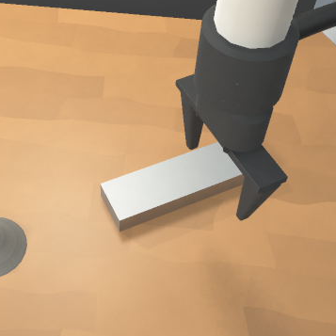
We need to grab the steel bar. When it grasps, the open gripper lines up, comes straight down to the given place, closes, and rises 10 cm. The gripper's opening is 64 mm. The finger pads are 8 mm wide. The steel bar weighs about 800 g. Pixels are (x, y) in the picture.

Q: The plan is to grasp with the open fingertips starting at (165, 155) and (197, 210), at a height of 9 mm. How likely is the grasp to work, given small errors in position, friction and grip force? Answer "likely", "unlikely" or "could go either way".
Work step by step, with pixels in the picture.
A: Way in: clear.
The fingers overlap it by 9 mm from their tips.
Width at the pads: 40 mm
Once gripped, the pads press on it head-on.
Weight: about 800 g
Center of mass: (182, 180), 2 mm horizontally from the middle of where it's gripped
The pads can hold that.
Answer: likely
